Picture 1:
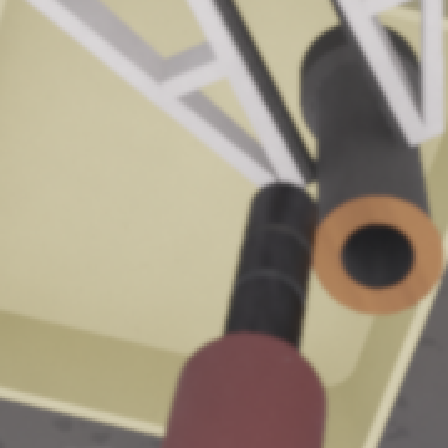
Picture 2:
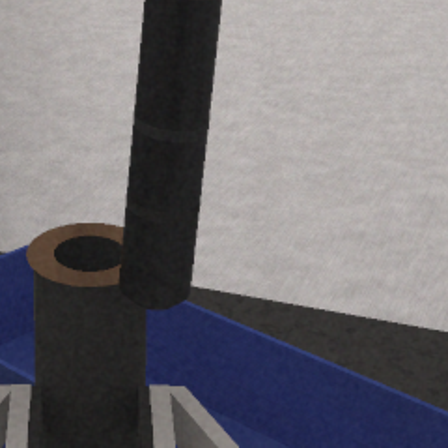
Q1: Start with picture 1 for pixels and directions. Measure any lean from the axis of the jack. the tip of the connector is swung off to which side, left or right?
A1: right
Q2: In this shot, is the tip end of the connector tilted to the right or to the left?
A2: It's tilted to the right.
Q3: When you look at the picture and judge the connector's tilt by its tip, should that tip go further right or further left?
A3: The tip should go further left.
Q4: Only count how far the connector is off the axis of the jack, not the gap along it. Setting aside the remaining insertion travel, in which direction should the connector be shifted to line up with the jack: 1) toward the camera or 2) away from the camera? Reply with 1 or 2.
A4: 2
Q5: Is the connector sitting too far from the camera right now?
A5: No
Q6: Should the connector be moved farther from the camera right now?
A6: Yes
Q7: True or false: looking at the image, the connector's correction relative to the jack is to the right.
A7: True
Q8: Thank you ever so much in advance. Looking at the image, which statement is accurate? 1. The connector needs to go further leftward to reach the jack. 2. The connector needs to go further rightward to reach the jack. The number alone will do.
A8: 2
